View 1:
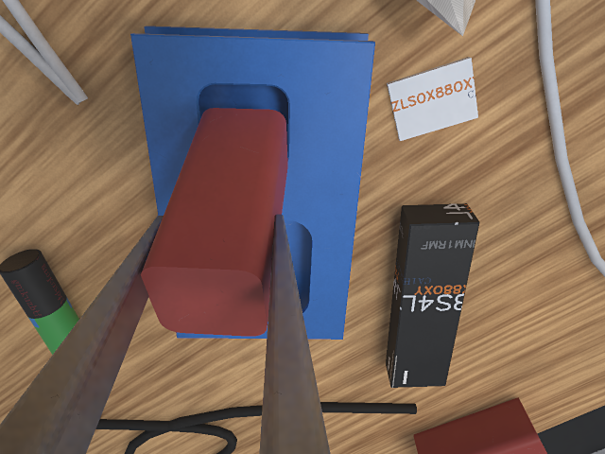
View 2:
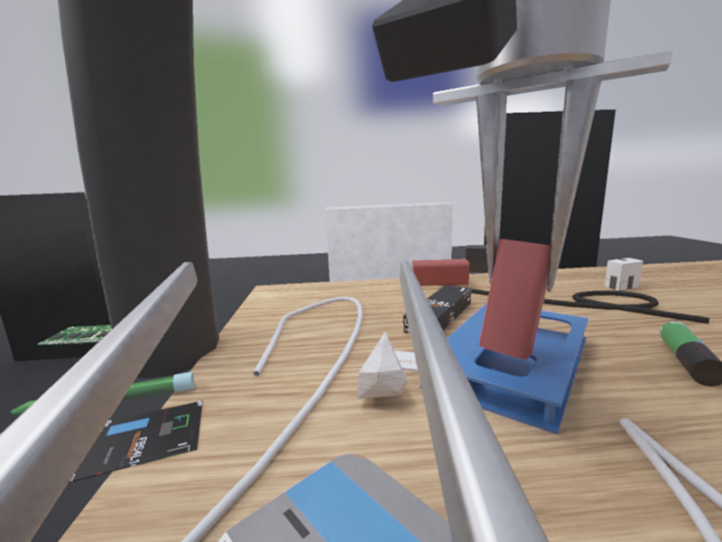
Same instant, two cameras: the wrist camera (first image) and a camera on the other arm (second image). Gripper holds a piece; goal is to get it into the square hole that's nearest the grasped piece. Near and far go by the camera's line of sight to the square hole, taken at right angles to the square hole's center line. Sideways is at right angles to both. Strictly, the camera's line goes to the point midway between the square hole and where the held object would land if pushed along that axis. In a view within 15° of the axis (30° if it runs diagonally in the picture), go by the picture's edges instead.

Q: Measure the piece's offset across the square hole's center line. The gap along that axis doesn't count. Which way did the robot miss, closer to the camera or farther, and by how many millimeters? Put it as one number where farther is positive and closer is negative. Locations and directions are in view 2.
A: +3.7 mm

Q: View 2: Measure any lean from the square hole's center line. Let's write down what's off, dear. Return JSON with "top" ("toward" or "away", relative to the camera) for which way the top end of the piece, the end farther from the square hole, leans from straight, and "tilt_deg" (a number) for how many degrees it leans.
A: {"top": "away", "tilt_deg": 13}

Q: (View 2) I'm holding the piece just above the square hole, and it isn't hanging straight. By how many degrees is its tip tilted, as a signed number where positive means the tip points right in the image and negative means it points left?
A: -7°

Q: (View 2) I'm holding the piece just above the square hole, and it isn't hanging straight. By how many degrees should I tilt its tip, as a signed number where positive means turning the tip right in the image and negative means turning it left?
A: 7°

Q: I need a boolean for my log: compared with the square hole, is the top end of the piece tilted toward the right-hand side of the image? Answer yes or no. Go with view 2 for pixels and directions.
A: yes
